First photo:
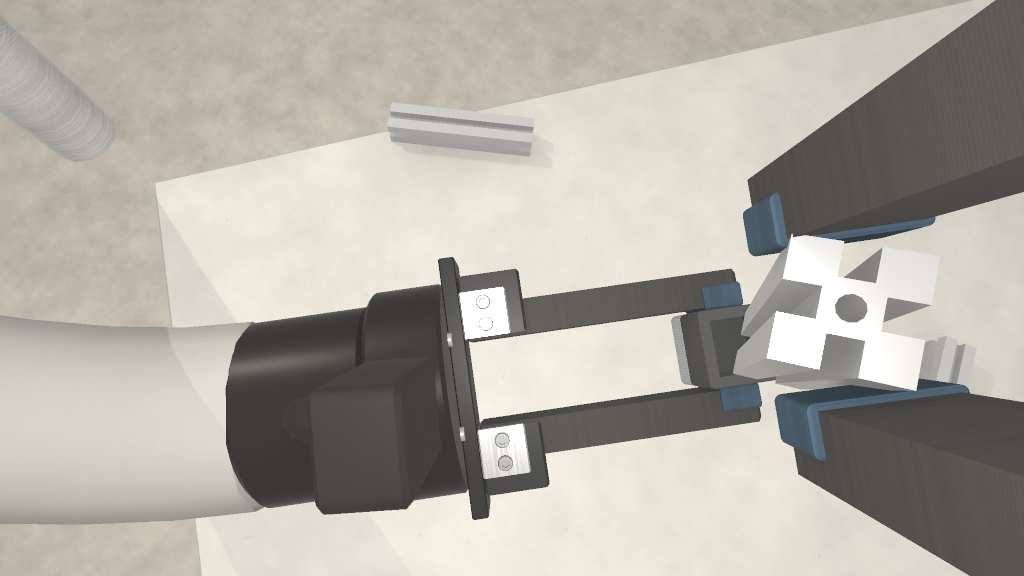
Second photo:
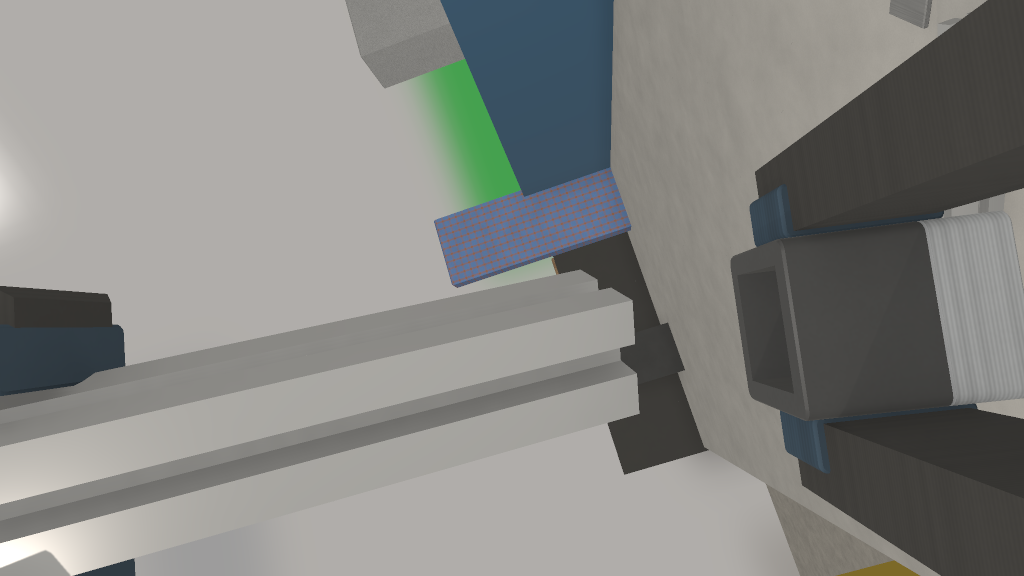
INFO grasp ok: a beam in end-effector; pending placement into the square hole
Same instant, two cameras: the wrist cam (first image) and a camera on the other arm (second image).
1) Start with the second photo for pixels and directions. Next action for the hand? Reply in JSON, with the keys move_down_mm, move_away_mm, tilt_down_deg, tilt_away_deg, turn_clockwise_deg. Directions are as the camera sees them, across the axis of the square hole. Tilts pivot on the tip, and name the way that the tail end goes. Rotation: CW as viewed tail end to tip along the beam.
{"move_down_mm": 1.6, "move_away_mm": 2.2, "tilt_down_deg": -7, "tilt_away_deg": 18, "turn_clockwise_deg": -22}

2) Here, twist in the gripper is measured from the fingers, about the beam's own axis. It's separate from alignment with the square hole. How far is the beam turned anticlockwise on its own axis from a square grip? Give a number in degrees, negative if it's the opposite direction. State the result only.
-20
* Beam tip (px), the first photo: [772, 350]
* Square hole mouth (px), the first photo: [742, 344]
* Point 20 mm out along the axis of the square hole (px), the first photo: [767, 344]
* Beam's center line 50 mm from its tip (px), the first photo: [796, 337]
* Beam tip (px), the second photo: [608, 337]
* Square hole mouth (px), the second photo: [762, 328]
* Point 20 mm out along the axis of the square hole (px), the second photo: [647, 341]
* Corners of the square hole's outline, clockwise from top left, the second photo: [737, 275], [774, 265], [794, 393], [752, 380]
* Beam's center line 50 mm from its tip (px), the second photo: [314, 409]
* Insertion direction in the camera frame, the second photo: [0.99, -0.13, -0.08]
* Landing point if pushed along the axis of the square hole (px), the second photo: [765, 318]
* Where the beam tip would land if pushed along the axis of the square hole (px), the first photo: [737, 350]
